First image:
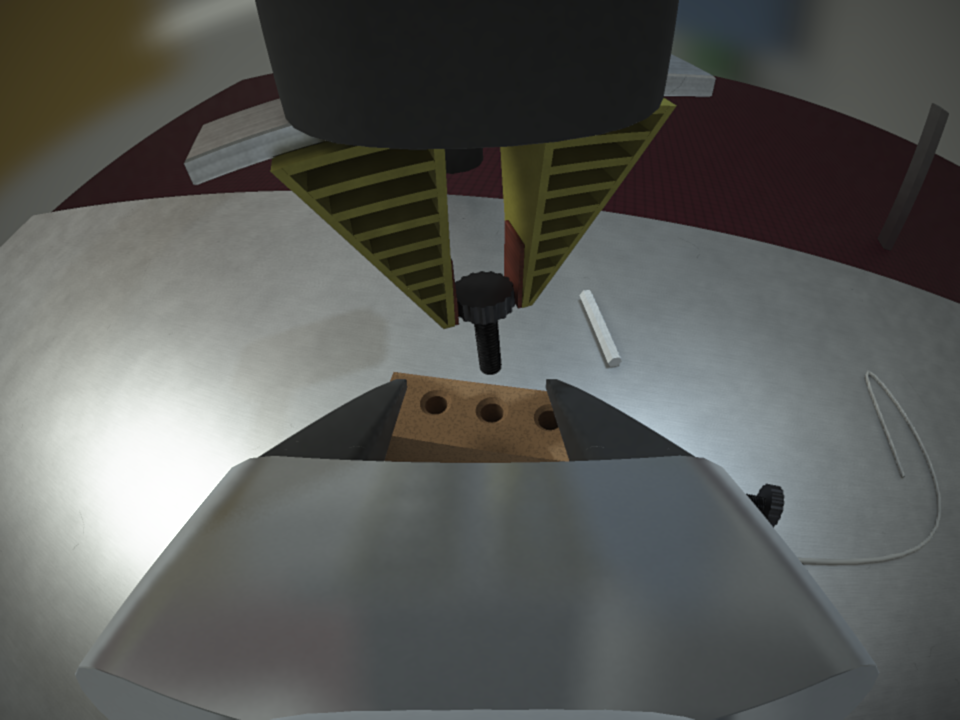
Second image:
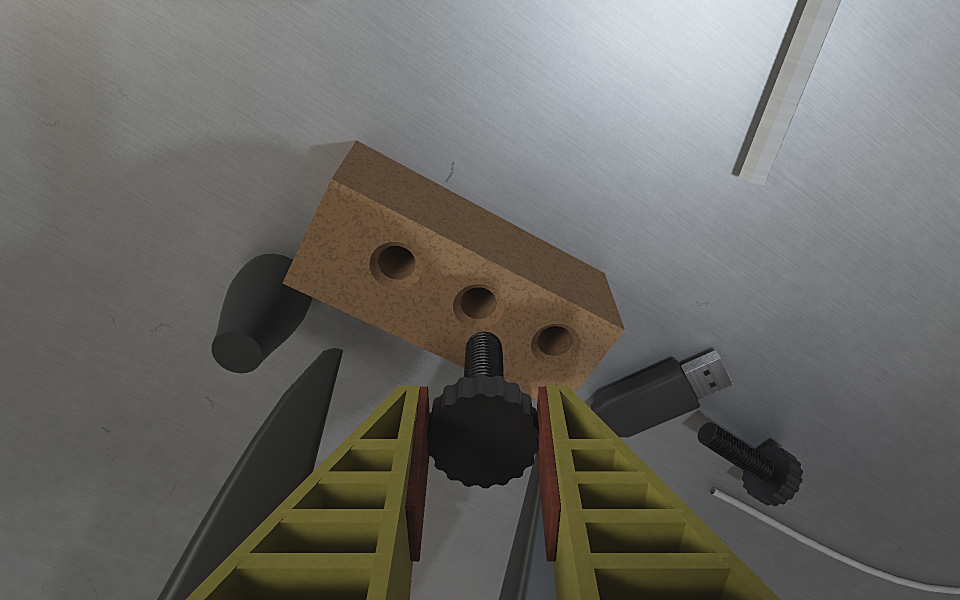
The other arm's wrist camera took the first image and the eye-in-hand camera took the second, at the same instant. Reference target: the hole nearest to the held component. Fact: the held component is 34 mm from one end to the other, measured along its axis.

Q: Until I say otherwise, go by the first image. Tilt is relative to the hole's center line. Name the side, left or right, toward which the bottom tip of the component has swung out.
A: right
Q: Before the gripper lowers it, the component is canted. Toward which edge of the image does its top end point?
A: Left
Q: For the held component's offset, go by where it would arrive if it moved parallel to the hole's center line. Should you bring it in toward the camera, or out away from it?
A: In toward the camera
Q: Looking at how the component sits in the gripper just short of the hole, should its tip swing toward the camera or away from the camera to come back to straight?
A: Its tip should swing 5° away from the camera.
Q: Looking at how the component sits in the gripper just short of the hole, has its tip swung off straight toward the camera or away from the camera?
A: Its tip has swung 5° toward the camera.
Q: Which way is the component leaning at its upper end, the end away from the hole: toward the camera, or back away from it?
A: Back away from it
